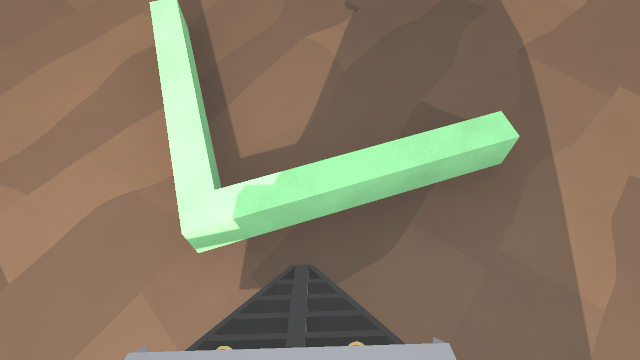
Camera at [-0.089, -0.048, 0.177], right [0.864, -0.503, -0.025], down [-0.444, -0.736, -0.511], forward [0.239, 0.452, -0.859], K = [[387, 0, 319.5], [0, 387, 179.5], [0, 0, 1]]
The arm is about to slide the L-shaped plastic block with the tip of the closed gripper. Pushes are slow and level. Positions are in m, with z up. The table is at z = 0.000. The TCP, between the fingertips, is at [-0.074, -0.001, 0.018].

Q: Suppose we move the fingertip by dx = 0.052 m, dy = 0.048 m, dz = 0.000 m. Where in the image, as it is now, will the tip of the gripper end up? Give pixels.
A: [345, 143]

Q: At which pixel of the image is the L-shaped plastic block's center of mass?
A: [265, 136]

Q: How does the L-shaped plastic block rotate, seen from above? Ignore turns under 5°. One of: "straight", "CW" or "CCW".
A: CCW
